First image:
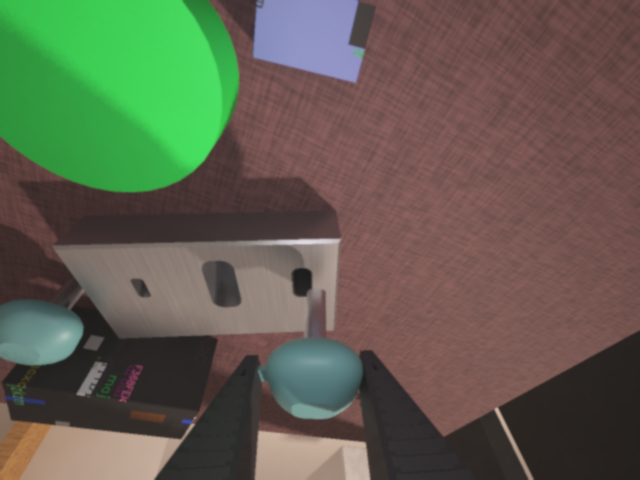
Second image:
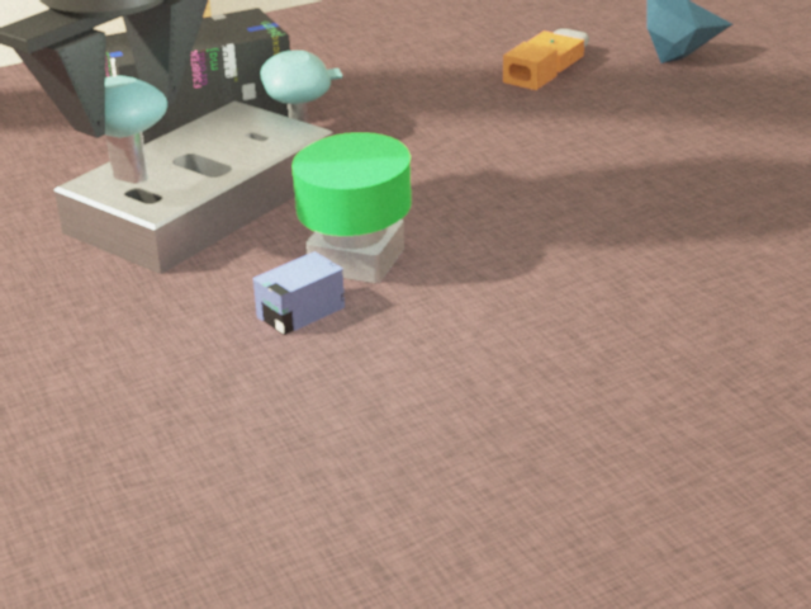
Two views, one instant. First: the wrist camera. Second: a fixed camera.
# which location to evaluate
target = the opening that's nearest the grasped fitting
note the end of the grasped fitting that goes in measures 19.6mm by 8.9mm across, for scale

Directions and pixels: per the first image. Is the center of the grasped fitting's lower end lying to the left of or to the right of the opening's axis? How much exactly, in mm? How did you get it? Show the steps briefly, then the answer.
Leading end at (316, 300), opening at (302, 283)
Gap along the axis ≈ 12.4 mm
Pushed straight in, it lands at (315, 281)
Its miss has a component of 13.6 px right
Scale that way ≈ 1.97 px/mm
Offset = 13.6 / 1.97 = 6.9 mm
=> 6.9 mm right
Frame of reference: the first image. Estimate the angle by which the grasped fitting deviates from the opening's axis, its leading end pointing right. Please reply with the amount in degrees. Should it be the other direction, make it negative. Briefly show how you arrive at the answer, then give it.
Leading end at (316, 300)
30 mm back along its center line: (314, 363)
If it were straight, that would be at (319, 360)
The difference has a component of 5.1 px left
At about 2.53 px/mm, that's 5.1 / 2.53 = 2.0 mm
Its rear end leans asin(2.0 / 30) = 4° that way, so its leading end points right
=> +4
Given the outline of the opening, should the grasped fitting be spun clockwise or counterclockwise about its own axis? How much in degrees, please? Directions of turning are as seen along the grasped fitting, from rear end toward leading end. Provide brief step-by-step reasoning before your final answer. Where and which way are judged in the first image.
Across its leading end, its midline runs from (307, 300) to (325, 300)
Matched to the opening, that would run from (307, 300) to (325, 300)
So it's rolled about 0°
=> 0 deg
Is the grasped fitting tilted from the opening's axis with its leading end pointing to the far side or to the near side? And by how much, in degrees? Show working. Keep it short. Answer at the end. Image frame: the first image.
If it were straight, the grasped fitting would be seen about 50° from end-on
It's seen about 56° from end-on
Its rear end leans 56 - 50 = 6° to the far side, so its leading end points to the near side
=> 6 deg to the near side
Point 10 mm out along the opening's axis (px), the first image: (302, 298)
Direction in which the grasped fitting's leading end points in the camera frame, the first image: [0.02, -0.69, 0.72]
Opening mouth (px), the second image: (143, 196)
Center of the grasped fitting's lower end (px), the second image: (130, 178)
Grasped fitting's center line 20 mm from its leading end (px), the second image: (124, 138)
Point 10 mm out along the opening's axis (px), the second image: (140, 177)
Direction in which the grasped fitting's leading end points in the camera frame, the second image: [0.07, 0.90, 0.42]
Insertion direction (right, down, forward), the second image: [0.03, 0.85, 0.53]
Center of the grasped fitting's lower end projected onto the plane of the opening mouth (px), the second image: (134, 202)
